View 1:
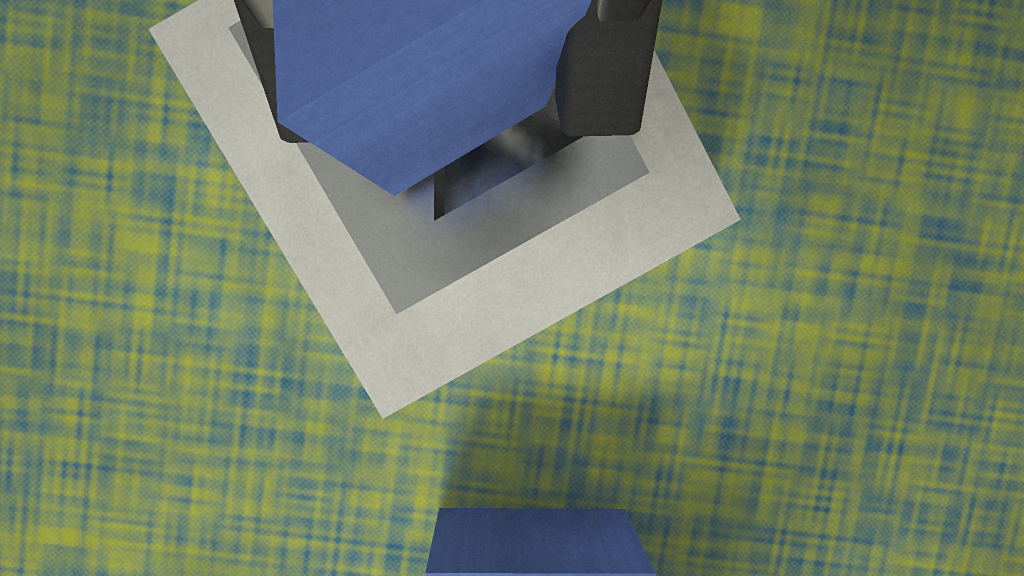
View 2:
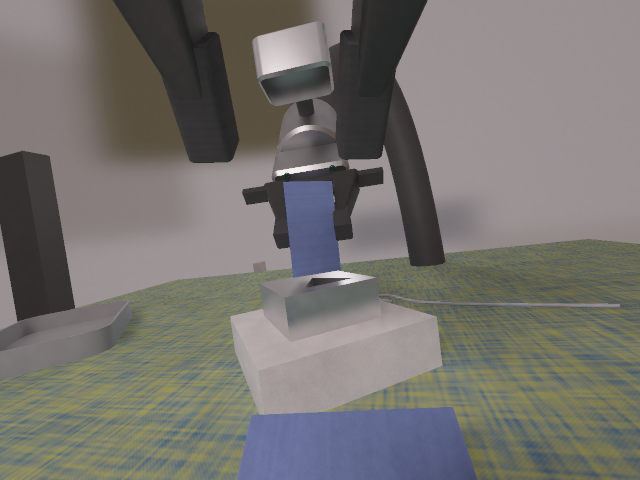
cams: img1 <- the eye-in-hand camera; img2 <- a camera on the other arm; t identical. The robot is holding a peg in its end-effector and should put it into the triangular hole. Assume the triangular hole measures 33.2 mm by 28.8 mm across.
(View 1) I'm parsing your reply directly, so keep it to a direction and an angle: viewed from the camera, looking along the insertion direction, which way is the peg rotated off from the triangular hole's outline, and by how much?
counterclockwise 2°
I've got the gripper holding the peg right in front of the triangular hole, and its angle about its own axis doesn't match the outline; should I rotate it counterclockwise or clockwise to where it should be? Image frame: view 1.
Rotate it 2° clockwise.
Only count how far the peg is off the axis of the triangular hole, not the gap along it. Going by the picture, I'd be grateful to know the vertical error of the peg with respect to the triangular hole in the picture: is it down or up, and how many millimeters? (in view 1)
Up, 4.1 mm
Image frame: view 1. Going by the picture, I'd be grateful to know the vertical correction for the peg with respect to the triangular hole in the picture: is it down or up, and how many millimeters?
Down, 4.1 mm
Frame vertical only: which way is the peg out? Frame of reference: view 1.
Toward the top
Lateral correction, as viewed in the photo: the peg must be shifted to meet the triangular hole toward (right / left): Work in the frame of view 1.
Right
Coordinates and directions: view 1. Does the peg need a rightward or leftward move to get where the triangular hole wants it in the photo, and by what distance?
Rightward, 7.2 mm
